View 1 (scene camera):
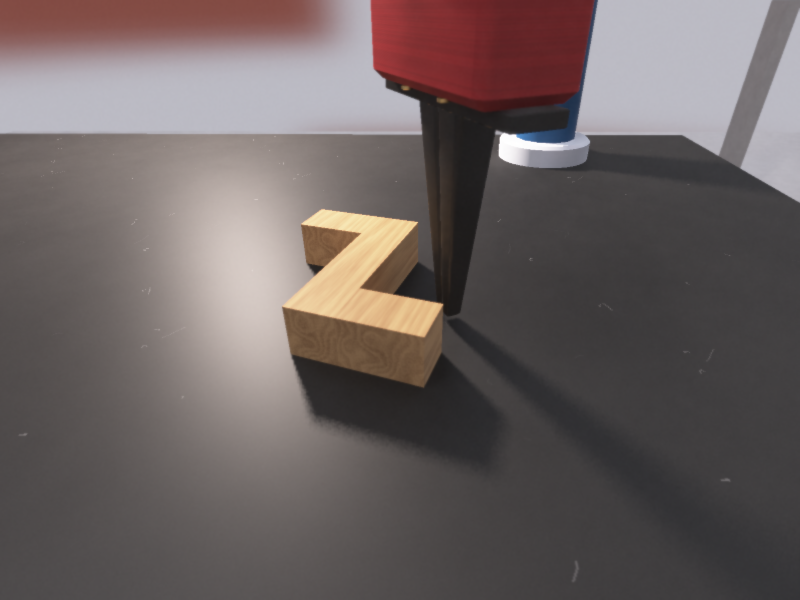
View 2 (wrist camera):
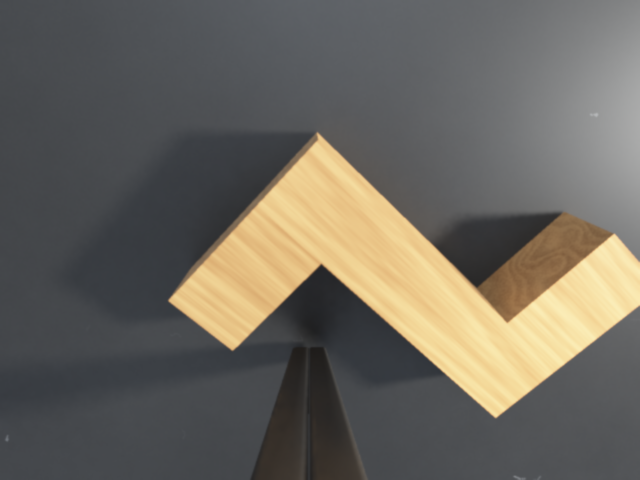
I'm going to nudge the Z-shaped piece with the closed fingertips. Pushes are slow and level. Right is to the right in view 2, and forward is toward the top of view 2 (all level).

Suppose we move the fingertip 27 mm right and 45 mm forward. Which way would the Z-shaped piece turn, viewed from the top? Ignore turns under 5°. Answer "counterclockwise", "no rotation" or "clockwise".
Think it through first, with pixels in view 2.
The push goes from [309, 354] to [386, 242].
In view 2, it goes mostly up.
The center of mass is at [407, 277]. Projected to the push's height, it's at [402, 267].
The push's line passes left of the center of mass.
Pushing up, left of the center of mass, turns it clockwise.
Answer: clockwise

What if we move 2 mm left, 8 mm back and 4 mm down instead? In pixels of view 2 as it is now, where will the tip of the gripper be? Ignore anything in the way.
[304, 366]

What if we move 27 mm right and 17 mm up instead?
[388, 380]

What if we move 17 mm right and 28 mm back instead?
[351, 414]
